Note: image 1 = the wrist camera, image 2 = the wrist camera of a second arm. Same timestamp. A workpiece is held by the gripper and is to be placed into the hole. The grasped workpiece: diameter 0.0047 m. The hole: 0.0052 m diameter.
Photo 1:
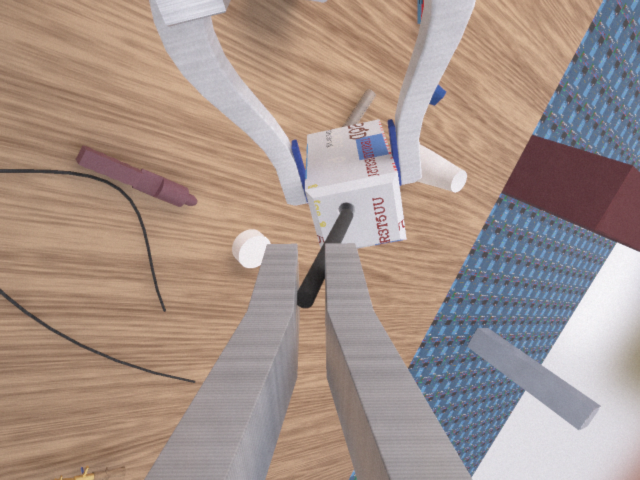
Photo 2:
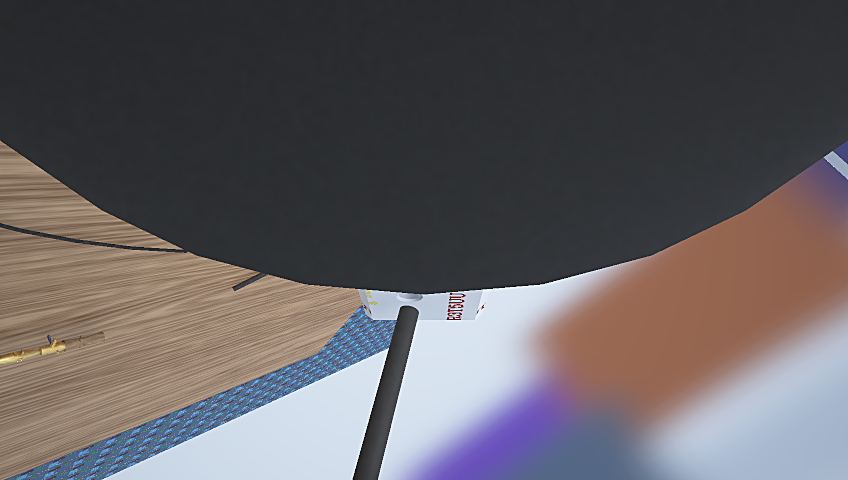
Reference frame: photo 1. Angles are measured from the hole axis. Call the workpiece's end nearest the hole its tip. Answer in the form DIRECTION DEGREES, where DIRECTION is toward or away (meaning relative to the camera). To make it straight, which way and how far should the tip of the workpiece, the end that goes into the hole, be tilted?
toward 11
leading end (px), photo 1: (346,215)
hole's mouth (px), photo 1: (346,209)
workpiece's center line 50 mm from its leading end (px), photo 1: (309,289)
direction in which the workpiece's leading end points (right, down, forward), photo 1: [0.23, -0.41, 0.88]
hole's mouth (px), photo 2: (409,297)
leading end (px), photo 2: (409,311)
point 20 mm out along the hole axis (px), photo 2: (408,382)
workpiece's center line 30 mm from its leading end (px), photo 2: (376,438)
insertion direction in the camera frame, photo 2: [0.00, -0.88, 0.47]
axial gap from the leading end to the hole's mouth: 3.5 mm
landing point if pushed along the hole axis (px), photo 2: (409,297)
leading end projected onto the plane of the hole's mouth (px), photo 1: (346,209)

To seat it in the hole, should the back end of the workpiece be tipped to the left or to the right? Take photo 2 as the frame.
right

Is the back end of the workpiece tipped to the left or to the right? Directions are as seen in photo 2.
left
